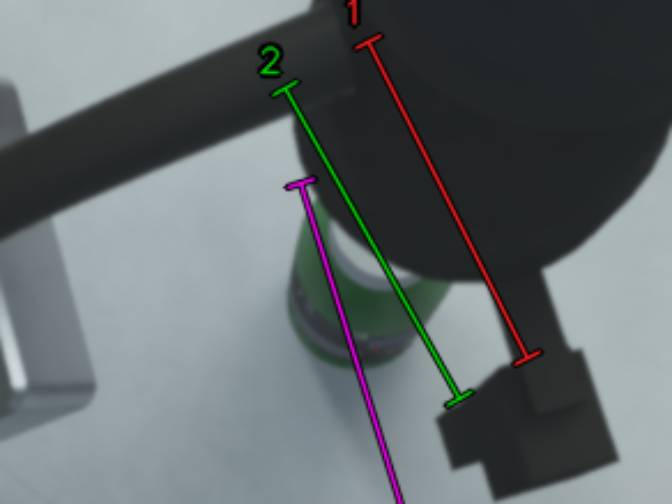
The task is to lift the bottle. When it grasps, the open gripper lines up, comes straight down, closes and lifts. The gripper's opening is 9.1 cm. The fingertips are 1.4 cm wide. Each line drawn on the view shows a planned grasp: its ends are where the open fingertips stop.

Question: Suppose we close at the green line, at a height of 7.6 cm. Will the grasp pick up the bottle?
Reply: Yes
